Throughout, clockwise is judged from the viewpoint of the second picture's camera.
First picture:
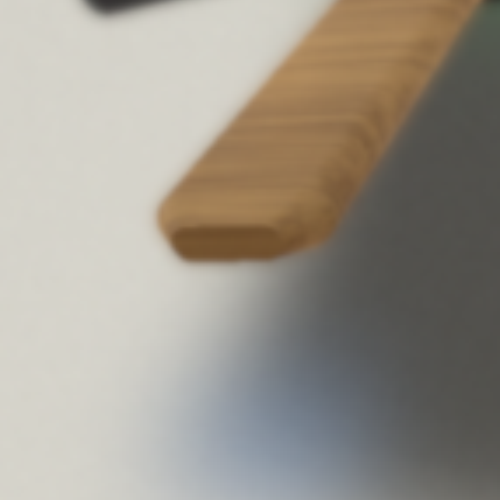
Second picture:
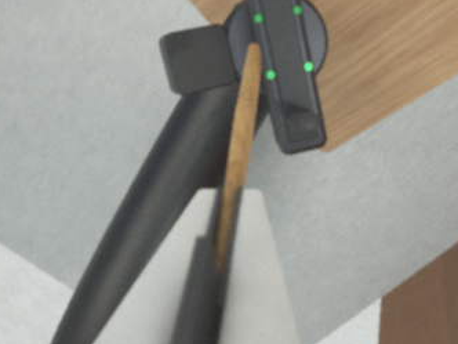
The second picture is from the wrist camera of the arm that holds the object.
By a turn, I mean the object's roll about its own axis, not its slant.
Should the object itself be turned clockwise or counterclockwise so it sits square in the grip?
Clockwise
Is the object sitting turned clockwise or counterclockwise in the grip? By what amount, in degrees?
Counterclockwise, 4°
